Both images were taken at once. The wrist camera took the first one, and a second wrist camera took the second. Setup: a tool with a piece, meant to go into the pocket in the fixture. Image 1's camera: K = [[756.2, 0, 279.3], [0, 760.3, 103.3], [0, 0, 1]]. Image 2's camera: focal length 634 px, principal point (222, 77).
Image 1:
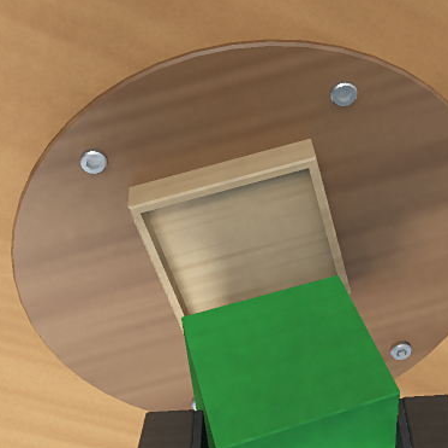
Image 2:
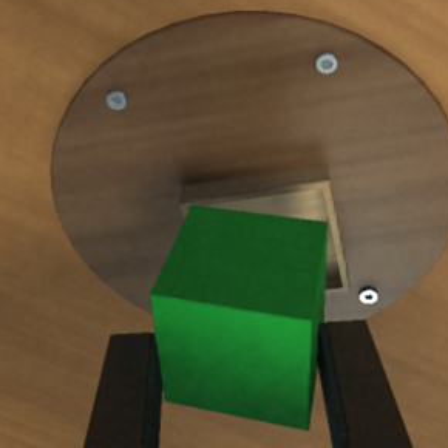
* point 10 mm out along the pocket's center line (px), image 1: (251, 292)
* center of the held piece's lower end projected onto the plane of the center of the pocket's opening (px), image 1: (257, 291)
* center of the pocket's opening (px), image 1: (246, 254)
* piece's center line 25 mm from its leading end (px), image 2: (231, 365)
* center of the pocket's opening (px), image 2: (267, 249)
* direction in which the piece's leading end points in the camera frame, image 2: [0.25, -0.45, 0.86]
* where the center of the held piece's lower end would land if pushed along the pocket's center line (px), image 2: (260, 217)
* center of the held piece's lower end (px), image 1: (265, 349)
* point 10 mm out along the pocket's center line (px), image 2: (267, 281)
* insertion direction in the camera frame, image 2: [0.07, -0.48, 0.87]
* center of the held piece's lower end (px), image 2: (259, 264)
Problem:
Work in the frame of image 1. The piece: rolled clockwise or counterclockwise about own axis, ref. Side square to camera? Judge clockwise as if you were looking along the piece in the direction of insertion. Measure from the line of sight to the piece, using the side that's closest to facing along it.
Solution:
clockwise
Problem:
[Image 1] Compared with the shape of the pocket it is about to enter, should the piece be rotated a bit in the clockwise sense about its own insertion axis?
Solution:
No
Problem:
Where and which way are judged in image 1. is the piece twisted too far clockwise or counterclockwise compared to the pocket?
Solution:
clockwise
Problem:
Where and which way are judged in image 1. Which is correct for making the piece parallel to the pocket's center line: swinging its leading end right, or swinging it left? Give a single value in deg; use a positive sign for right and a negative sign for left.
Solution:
+10
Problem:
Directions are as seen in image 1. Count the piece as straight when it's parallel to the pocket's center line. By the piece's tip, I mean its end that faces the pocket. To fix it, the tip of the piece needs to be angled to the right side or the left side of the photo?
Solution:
It needs to be angled to the right side.
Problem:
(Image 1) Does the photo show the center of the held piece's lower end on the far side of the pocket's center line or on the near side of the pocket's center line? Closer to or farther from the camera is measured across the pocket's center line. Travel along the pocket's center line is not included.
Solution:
far side
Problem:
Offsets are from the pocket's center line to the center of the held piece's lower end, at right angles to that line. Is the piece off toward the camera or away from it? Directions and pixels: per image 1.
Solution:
away
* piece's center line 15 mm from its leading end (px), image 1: (292, 421)
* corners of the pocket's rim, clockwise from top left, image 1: (140, 213), (308, 167), (341, 291), (190, 331)
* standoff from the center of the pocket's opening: 14.5 mm
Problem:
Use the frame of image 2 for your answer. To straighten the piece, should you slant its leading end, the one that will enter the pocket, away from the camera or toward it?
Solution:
toward
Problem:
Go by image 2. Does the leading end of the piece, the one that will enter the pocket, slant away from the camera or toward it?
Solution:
away
